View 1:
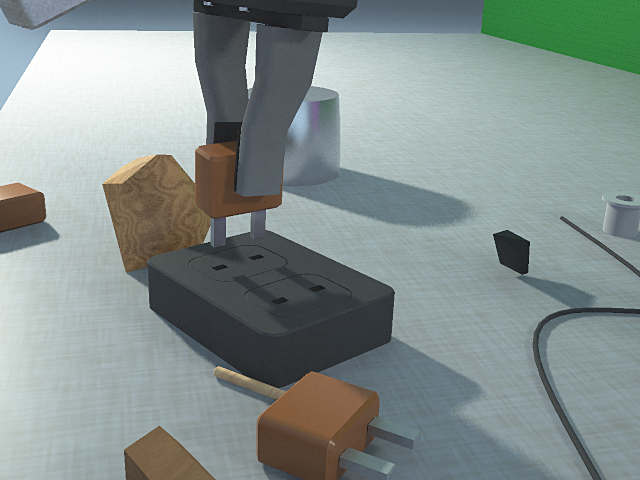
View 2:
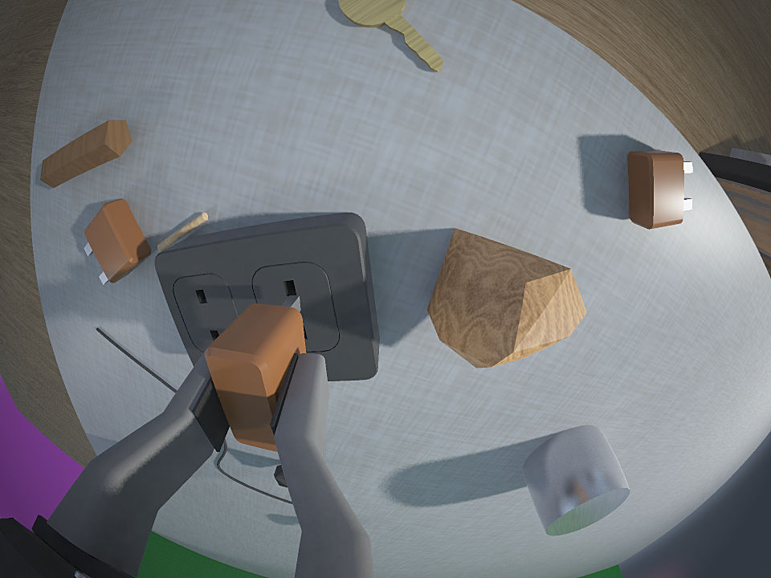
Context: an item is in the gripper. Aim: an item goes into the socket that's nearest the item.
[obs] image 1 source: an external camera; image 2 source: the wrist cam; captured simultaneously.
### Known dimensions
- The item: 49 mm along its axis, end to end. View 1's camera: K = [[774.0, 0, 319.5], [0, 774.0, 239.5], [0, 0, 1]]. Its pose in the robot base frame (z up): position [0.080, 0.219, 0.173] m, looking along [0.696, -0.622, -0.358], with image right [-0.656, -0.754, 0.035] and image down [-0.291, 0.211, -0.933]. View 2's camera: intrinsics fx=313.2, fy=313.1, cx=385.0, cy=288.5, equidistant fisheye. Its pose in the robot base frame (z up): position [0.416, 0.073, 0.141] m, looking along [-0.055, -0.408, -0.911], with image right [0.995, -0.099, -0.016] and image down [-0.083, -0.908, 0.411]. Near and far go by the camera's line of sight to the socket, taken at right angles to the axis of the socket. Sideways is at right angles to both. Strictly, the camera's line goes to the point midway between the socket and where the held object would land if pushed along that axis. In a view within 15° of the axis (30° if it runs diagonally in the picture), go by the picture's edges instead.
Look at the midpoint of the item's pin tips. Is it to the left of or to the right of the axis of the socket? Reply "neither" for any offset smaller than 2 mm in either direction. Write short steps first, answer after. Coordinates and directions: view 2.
Leading end at [298, 326], socket at [295, 311]
Gap along the axis ≈ 9.5 mm
Pushed straight in, it lands at [303, 315]
Its miss has a component of 9.4 px to the right
Scale that way ≈ 2.29 px/mm
Offset = 9.4 / 2.29 = 4.1 mm
=> Right
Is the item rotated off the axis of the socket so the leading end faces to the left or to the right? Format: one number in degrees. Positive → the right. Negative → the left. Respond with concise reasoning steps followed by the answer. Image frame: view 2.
Leading end at [298, 326]
30 mm back along its center line: [269, 370]
If it were straight, that would be at [276, 372]
The difference has a component of 6.9 px to the left
At about 3.0 px/mm, that's 6.9 / 3.0 = 2.3 mm
Its rear end leans asin(2.3 / 30) = 4° that way, so its leading end points to the right
=> 4
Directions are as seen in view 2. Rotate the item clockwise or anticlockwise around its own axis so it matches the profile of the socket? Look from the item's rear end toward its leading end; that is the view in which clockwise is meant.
Anticlockwise
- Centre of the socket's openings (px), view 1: [238, 262]
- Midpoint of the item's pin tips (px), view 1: [238, 241]
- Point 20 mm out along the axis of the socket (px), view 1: [238, 224]
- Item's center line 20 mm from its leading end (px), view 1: [239, 204]
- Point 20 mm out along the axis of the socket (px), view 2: [281, 336]
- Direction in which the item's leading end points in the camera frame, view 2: [0.10, -0.40, 0.91]
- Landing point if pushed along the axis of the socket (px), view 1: [238, 259]
